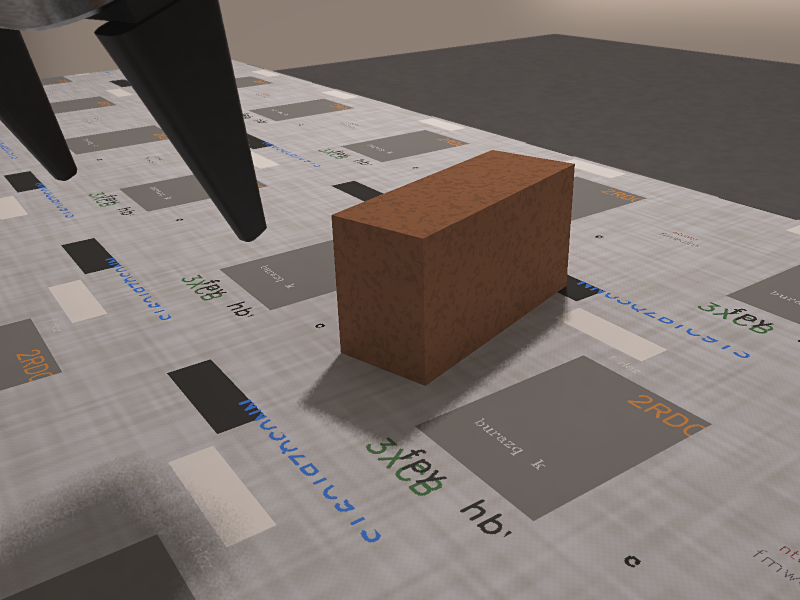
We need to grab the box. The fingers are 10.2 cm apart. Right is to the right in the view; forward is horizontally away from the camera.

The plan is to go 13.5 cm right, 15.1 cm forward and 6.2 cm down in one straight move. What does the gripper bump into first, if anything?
The box
